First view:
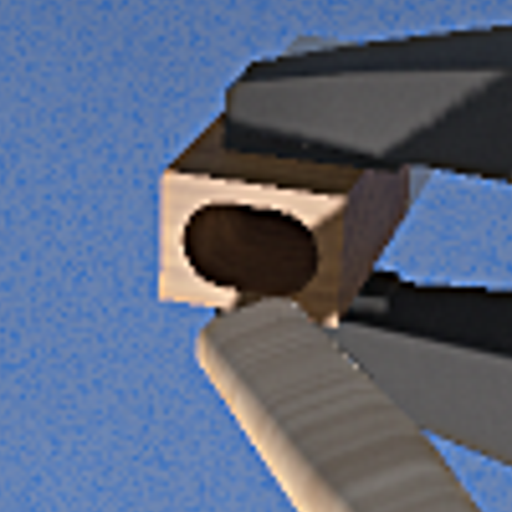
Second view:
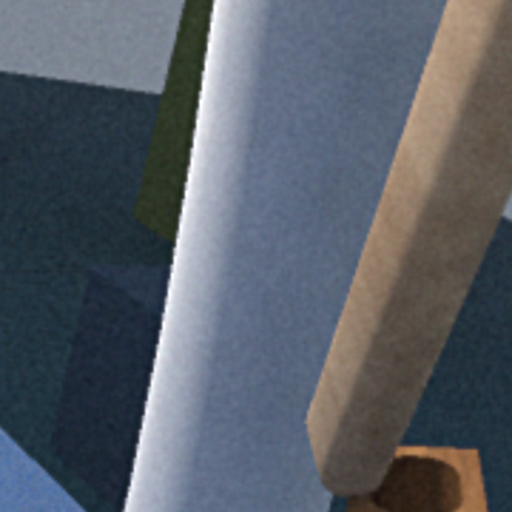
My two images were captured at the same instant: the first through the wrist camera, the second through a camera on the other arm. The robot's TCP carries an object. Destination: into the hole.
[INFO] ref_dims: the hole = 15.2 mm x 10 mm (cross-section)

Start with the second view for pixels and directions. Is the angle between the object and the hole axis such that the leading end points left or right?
left

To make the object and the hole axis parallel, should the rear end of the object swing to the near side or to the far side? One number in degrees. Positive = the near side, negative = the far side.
-26

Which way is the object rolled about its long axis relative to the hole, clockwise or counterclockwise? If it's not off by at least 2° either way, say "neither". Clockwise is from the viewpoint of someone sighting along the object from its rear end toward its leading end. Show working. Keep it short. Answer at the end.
Across its leading end, its midline runs from (317, 469) to (355, 466)
Matched to the hole, that would run from (317, 463) to (355, 472)
So it's rolled about 21° counterclockwise
Answer: counterclockwise

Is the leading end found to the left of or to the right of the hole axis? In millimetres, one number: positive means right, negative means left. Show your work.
Leading end at (336, 468), hole at (416, 485)
Gap along the axis ≈ 1.9 mm
Pushed straight in, it lands at (336, 483)
Its miss has a component of 80.1 px left
Scale that way ≈ 9.13 px/mm
Offset = 80.1 / 9.13 = 8.8 mm
Answer: -8.8
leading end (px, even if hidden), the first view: (246, 331)
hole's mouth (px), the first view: (250, 249)
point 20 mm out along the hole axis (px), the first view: (193, 321)
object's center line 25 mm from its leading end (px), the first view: (290, 384)
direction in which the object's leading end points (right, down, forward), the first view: [-0.27, -0.22, 0.94]
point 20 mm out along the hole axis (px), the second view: (427, 312)
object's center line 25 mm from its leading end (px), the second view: (398, 309)
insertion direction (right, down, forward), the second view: [-0.04, 0.92, 0.39]
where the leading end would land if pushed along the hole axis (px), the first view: (251, 324)
